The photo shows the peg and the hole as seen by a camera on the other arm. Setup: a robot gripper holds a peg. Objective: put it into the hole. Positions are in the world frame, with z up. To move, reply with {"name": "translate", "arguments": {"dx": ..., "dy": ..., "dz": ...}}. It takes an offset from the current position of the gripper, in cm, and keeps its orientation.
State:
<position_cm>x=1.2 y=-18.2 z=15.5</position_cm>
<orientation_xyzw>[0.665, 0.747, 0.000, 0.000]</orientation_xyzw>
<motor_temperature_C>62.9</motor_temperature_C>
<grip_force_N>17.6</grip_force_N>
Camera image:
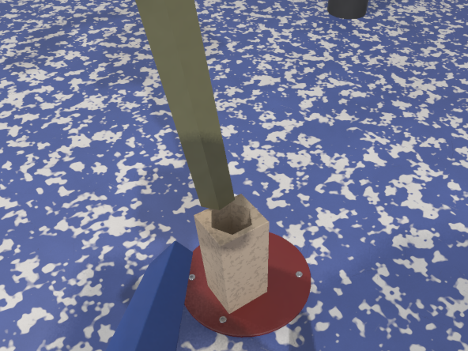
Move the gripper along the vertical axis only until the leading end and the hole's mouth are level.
{"name": "translate", "arguments": {"dx": 0.0, "dy": 0.0, "dz": -0.1}}
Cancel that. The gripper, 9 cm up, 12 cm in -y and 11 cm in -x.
{"name": "translate", "arguments": {"dx": -11.0, "dy": -12.0, "dz": 9.0}}
